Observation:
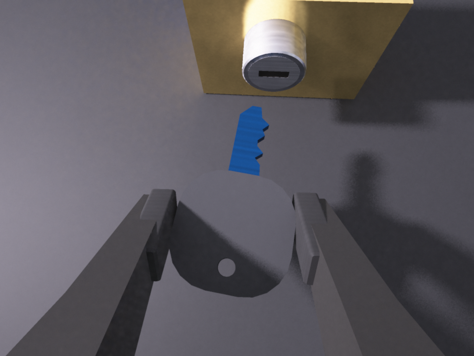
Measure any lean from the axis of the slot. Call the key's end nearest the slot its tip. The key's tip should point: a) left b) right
a
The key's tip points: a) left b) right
b
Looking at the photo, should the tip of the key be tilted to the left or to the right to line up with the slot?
To the left.
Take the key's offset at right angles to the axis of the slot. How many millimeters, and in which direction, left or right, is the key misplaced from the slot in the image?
4.1 mm, left
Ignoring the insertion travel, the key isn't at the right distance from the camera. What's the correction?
Bring it closer to the camera.
